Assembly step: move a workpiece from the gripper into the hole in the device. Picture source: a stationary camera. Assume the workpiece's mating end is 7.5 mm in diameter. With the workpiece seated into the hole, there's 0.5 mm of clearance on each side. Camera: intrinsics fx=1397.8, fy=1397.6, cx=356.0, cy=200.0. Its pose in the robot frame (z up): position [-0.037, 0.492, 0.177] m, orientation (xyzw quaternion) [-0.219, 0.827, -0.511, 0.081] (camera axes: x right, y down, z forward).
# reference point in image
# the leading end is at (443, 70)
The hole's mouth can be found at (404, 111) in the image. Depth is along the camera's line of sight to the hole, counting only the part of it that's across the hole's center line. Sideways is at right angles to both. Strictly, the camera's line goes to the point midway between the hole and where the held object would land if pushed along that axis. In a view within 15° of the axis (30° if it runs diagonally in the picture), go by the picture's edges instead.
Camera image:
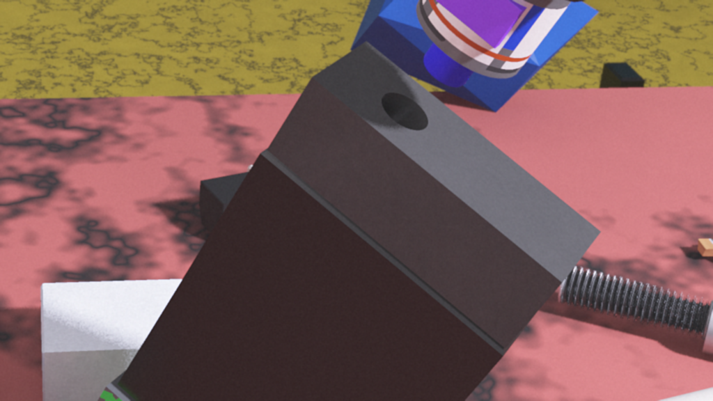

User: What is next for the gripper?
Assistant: Shift the workpiece 1.4 mm to the left and 2.6 mm further from the camera. Then push it straight in.

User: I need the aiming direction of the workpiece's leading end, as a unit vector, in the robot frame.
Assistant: [0.44, 0.01, -0.90]

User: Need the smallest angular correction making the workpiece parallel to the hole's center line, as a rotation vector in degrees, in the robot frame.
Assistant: [0, 1, 0]

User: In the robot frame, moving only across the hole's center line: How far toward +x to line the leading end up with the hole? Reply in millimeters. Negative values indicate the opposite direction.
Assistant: 1.6

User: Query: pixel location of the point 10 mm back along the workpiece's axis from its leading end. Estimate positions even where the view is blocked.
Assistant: (479, 21)

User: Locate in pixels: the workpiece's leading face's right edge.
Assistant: (464, 84)

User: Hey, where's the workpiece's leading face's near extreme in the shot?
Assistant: (437, 80)

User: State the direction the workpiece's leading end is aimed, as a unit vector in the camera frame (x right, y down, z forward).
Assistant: [-0.48, 0.67, 0.57]

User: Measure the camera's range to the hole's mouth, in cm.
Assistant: 22.0 cm

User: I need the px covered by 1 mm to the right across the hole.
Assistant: 6.4

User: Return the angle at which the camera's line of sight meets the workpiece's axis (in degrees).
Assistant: 61.7

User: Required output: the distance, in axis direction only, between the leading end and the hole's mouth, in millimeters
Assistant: 11.3

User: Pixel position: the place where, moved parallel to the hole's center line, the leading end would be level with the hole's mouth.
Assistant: (407, 123)

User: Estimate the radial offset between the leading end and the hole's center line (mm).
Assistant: 3.0
